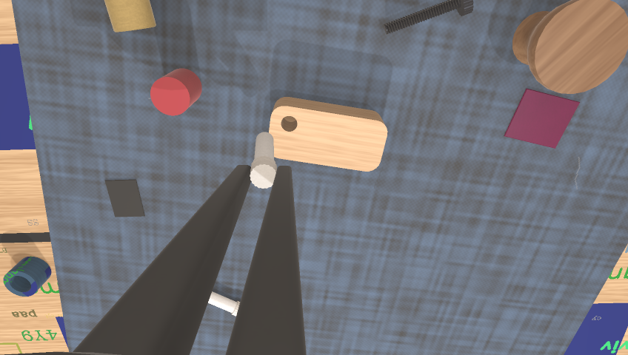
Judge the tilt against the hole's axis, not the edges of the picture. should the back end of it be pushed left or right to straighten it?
left
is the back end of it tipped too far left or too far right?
right
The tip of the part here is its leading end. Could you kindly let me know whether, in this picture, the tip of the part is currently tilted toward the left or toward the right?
The tip is tilted toward the left.
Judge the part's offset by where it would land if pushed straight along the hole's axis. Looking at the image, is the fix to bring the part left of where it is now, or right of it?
The fix is to bring it right.
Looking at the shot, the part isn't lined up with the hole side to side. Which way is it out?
Left
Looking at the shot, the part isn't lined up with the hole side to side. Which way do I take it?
Right
